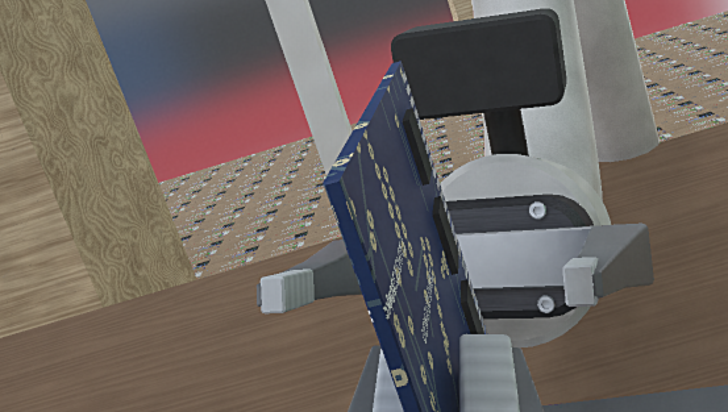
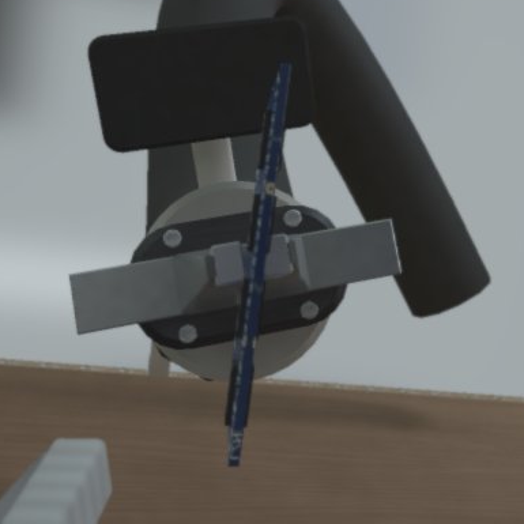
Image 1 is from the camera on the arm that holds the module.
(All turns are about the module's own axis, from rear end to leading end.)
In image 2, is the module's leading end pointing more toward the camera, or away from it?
Toward
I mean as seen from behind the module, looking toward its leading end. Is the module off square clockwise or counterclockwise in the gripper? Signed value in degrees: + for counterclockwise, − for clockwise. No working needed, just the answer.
17
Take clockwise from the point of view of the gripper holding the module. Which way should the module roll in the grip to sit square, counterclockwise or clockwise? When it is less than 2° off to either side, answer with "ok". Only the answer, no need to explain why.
Clockwise
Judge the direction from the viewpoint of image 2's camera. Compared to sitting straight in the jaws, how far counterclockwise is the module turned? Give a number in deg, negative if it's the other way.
-17
